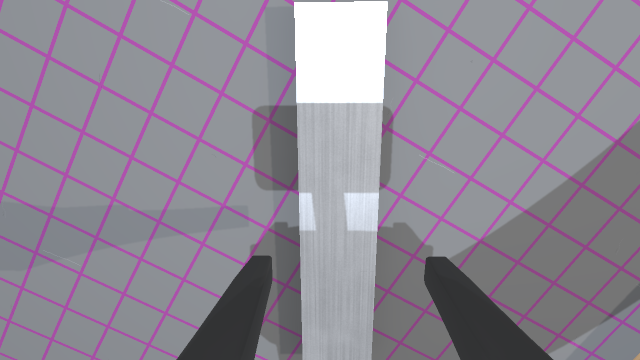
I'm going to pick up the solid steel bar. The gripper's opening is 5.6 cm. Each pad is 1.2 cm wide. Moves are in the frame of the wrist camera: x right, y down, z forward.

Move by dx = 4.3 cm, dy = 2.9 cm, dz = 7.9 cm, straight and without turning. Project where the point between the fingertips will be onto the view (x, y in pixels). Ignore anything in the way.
(410, 284)

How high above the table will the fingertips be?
0.0 cm

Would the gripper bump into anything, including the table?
Yes.
